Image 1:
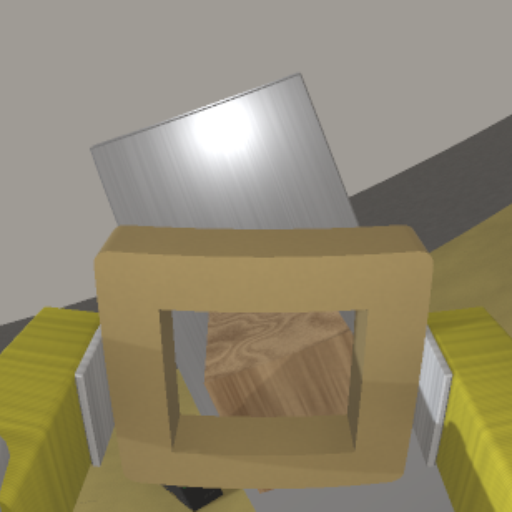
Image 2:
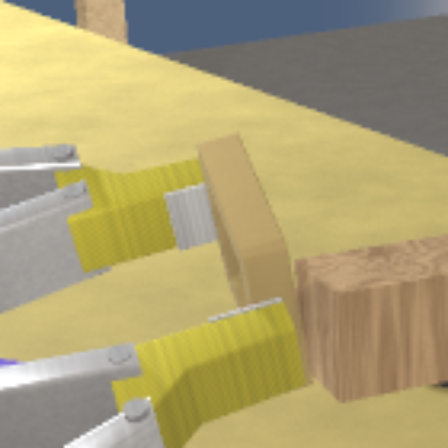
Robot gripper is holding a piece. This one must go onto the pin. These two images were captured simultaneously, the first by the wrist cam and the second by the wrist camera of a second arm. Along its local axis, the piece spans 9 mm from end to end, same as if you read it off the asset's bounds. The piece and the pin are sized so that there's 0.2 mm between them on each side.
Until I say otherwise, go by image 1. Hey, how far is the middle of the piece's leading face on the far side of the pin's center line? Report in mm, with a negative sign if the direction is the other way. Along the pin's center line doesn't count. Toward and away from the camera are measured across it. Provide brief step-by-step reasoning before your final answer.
Image 1: leading end at (263, 353), pin at (304, 418)
Image 2: leading end at (275, 257), pin at (316, 329)
Let g be the gap along the axis, d the offset away from image 1's camera, and s the offset to the right in image 1
s ≈ -3.5 mm
In image 1 it looks -10.8 mm out along the axis: 0.5 g + 0.86 d + 0.03 s = -10.8
In image 2 it looks 5.9 mm out along the axis: 0.95 g + 0.16 d - 0.27 s = 5.9
Solving: g = 8.1 mm, d = -17.1 mm
Final answer: -17.1
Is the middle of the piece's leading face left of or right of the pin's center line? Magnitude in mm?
3.5 mm left
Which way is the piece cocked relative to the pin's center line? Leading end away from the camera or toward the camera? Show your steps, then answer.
If it were straight, the piece would be seen about 23° from end-on
It's seen about 35° from end-on
Its rear end leans 35 - 23 = 12° away from the camera, so its leading end points toward the camera
Final answer: Toward
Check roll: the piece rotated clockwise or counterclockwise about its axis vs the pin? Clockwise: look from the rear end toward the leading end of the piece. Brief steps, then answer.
Across its leading end, its midline runs from (122, 347) to (404, 347)
Matched to the pin, that would run from (135, 384) to (400, 308)
So it's rolled about 20° clockwise
Final answer: Clockwise
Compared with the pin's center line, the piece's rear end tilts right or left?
Left
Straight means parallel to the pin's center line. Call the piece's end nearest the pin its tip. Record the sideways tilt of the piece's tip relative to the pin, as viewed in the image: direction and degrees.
Right, 6°
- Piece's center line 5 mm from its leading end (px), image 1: (263, 374)
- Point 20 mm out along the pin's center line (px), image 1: (324, 484)
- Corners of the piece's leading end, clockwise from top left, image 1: (110, 223), (416, 223), (391, 443), (135, 443)
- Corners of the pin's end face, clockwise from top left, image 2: (294, 259), (335, 293), (340, 403), (300, 362)
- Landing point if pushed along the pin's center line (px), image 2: (311, 251)
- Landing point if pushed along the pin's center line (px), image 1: (259, 334)
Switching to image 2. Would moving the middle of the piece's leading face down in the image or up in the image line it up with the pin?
Down
